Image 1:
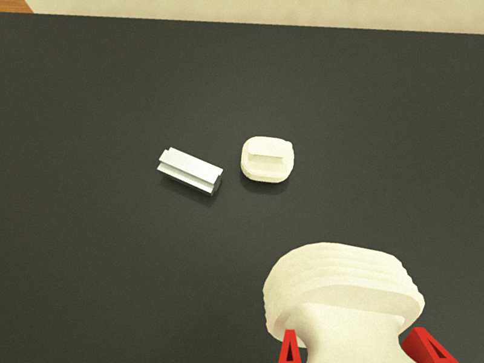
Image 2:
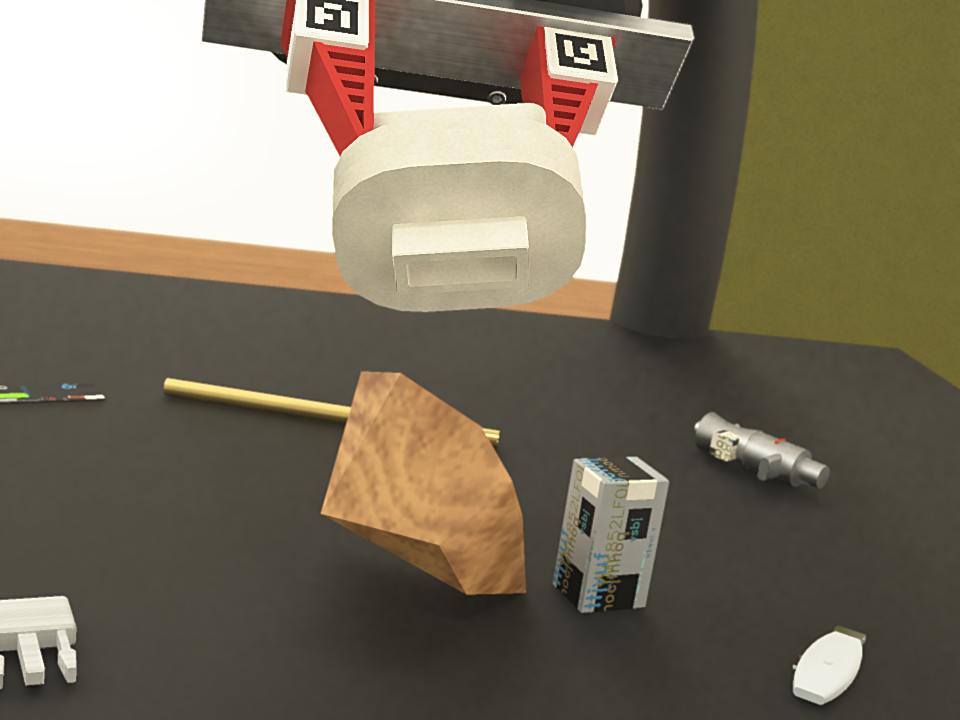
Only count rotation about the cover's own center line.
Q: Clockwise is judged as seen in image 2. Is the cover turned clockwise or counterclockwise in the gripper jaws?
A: counterclockwise
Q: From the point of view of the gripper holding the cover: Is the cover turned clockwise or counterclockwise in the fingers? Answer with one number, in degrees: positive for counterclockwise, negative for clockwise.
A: -15
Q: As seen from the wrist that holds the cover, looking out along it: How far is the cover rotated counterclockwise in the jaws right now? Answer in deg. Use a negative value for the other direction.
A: -15
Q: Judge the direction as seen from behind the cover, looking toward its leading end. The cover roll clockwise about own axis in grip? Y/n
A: yes
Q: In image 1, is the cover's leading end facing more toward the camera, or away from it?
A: away
